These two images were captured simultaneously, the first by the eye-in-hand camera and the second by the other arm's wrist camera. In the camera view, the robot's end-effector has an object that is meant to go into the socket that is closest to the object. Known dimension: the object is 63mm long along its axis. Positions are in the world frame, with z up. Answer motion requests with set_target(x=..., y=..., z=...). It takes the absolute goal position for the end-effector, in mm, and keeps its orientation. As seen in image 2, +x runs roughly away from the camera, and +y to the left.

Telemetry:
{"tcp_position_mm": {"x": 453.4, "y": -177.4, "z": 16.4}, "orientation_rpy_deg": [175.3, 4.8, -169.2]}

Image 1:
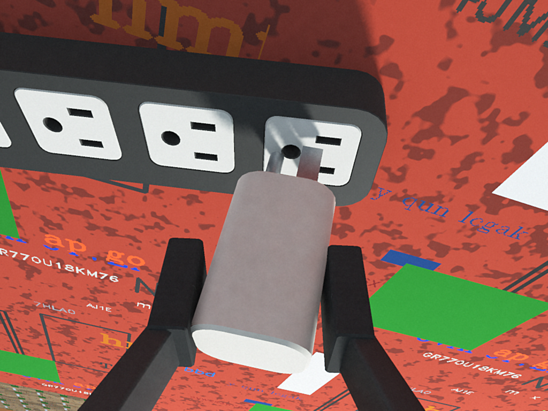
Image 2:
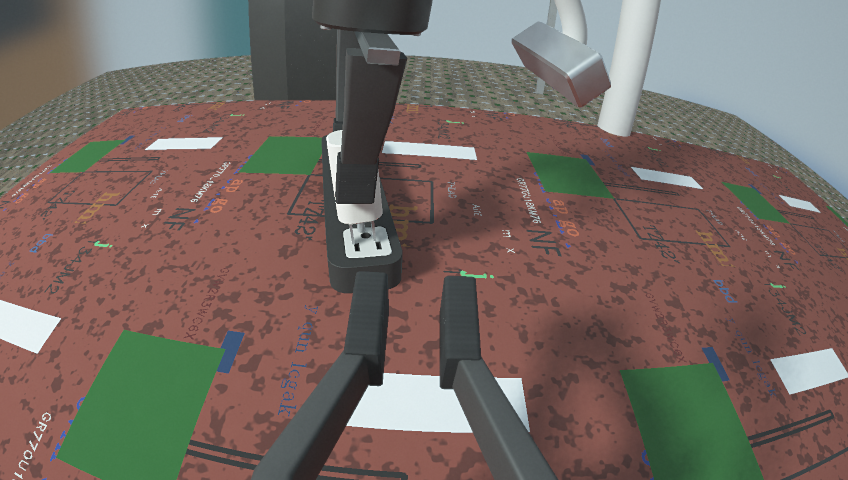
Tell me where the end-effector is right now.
{"x": 453.4, "y": -177.4, "z": 16.4}

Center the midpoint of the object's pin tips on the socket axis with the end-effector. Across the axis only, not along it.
set_target(x=449.6, y=-180.1, z=16.4)

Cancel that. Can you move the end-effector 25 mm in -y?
set_target(x=453.4, y=-202.4, z=16.4)
